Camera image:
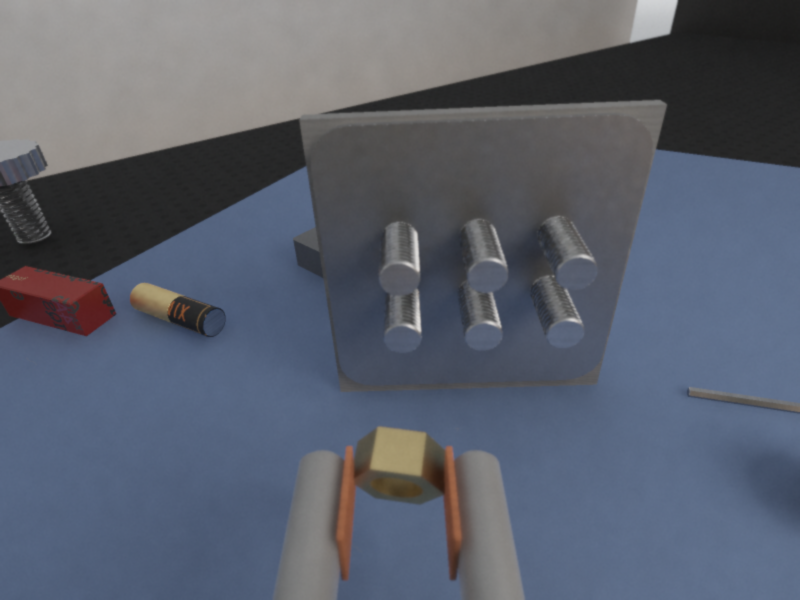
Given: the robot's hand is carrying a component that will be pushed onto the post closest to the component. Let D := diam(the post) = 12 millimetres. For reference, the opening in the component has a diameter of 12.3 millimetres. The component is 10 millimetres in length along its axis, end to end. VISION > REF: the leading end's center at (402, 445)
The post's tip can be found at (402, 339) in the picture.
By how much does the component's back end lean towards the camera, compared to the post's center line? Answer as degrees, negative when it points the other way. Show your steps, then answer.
If it were straight, the component would be seen about 51° from end-on
It's seen about 67° from end-on
Its back end leans 67 - 51 = 16° farther from the camera, so its leading end points closer to the camera
So: -16

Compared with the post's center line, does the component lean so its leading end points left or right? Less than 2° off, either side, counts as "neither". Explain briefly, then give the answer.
Leading end at (402, 445)
10 mm back along its center line: (396, 487)
If it were straight, that would be at (402, 481)
The difference has a component of 6.4 px left
At about 4.38 px/mm, that's 6.4 / 4.38 = 1.5 mm
Its back end leans asin(1.5 / 10) = 9° that way, so its leading end points right
So: Right
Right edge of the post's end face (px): (421, 339)
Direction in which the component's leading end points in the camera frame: [0.14, -0.77, 0.62]
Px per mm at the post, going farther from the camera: 2.5
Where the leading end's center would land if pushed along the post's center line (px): (402, 339)
